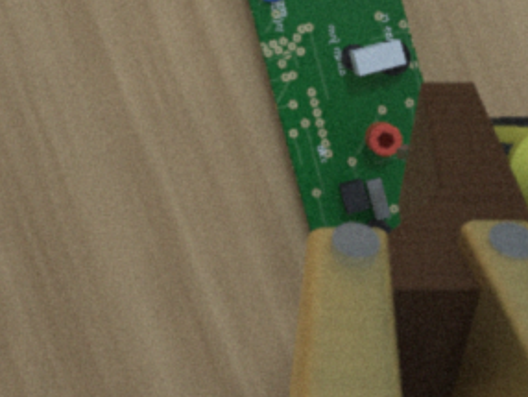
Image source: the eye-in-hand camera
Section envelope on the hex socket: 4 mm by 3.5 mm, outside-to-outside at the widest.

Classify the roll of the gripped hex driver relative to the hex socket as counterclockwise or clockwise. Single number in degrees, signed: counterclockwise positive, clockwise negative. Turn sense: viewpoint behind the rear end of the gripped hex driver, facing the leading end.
-15
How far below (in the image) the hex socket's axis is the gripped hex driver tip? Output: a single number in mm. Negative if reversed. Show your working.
Leading end at (404, 153), hex socket at (385, 140)
Gap along the axis ≈ 10.6 mm
Pushed straight in, it lands at (392, 146)
Its miss has a component of 5.5 px down in the image
Scale that way ≈ 4.72 px/mm
Offset = 5.5 / 4.72 = 1.2 mm
=> 1.2
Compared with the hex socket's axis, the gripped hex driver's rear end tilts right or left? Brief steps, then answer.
Leading end at (404, 153)
50 mm back along its center line: (472, 164)
If it were straight, that would be at (482, 201)
The difference has a component of 9.2 px left
At about 6.76 px/mm, that's 9.2 / 6.76 = 1.4 mm
Its rear end leans asin(1.4 / 50) = 2° that way, so its leading end points right
=> left
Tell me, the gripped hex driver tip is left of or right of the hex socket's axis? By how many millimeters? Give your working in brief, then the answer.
Leading end at (404, 153), hex socket at (385, 140)
Gap along the axis ≈ 10.6 mm
Pushed straight in, it lands at (392, 146)
Its miss has a component of 6.5 px right
Scale that way ≈ 4.74 px/mm
Offset = 6.5 / 4.74 = 1.4 mm
=> right, 1.4 mm
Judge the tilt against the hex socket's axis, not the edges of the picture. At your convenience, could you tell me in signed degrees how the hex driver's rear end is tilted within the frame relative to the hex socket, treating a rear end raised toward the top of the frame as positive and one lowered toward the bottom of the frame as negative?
+6°
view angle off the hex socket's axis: 14°
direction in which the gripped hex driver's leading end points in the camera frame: [0.05, 0.11, 0.99]
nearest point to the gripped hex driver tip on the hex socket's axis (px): (397, 147)
